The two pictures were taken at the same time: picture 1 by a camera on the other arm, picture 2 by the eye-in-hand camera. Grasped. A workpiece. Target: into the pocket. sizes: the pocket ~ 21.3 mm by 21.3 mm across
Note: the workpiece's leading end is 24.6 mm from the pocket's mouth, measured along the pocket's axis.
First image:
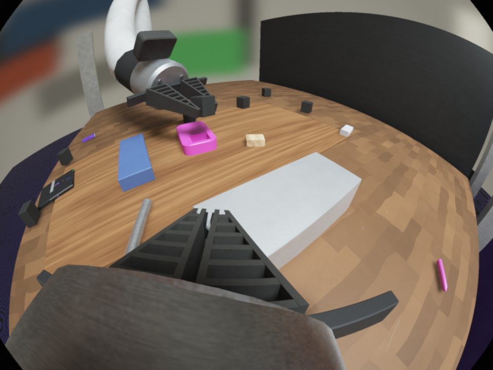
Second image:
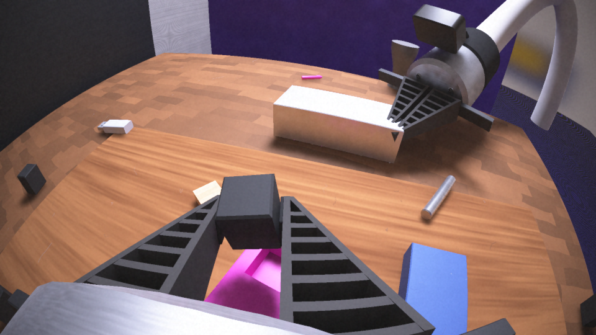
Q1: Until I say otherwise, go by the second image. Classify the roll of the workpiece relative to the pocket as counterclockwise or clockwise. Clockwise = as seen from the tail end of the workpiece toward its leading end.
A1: Counterclockwise

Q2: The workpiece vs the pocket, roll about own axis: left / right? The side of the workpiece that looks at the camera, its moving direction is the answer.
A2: Right

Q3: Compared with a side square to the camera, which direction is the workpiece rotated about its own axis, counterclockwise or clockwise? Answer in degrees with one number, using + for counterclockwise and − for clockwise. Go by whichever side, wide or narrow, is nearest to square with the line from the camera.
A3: -22

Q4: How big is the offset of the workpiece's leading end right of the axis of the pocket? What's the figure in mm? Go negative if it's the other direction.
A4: -5.7

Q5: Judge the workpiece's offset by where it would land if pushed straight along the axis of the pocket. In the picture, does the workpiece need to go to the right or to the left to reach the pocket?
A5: It needs to go to the right.

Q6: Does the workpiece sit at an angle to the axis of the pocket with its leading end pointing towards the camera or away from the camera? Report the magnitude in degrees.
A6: Away, 4 degrees

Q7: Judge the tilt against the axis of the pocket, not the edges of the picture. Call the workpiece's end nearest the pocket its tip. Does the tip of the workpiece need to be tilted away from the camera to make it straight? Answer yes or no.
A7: no

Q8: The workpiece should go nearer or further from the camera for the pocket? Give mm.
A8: Nearer, 4.4 mm.

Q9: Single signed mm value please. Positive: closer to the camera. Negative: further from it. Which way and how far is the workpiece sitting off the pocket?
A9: -4.4

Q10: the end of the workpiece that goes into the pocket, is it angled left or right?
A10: right
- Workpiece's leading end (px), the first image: (203, 115)
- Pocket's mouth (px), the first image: (199, 136)
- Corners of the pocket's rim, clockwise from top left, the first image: (189, 135), (206, 132), (210, 138), (192, 142)
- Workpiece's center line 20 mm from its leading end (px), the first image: (202, 98)
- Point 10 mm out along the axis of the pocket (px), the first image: (198, 129)
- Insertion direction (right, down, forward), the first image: [-0.01, 0.77, 0.63]
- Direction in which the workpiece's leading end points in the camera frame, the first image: [-0.01, 0.86, 0.52]
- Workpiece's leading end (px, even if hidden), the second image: (258, 229)
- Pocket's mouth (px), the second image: (275, 265)
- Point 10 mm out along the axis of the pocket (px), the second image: (275, 255)
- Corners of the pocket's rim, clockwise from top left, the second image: (268, 240), (306, 258), (284, 294), (244, 272)
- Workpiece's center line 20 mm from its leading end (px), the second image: (246, 198)
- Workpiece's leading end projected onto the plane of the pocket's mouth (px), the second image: (262, 259)
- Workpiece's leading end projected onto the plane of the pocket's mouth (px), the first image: (205, 135)
